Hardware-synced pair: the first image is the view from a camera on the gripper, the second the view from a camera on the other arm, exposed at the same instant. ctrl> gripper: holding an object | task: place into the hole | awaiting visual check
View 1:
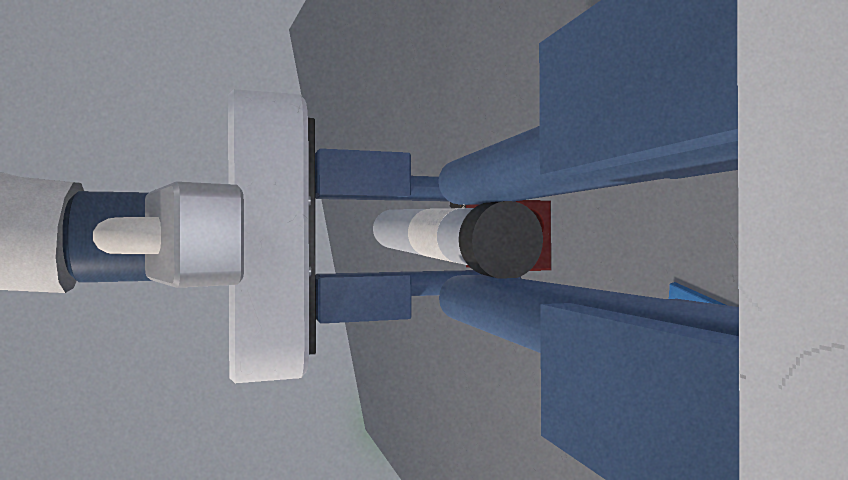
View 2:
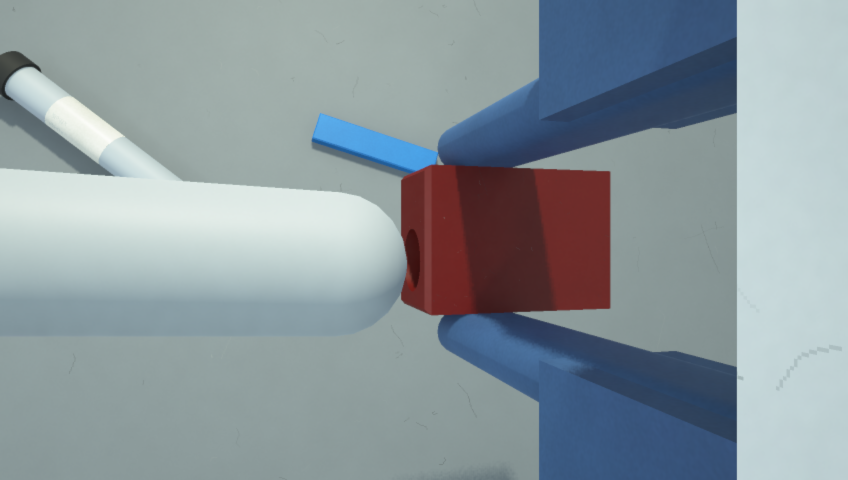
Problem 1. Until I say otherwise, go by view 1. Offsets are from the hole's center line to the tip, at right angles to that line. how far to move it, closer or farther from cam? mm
farther, 89 mm

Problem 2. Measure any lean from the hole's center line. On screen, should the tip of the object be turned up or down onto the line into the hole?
down

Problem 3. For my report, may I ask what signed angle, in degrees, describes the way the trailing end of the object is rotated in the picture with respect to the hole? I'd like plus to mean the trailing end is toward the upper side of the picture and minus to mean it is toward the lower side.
-3°

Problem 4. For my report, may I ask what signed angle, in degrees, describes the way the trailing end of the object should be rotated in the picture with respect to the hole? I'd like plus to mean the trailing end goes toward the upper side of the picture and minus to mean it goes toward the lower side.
+3°
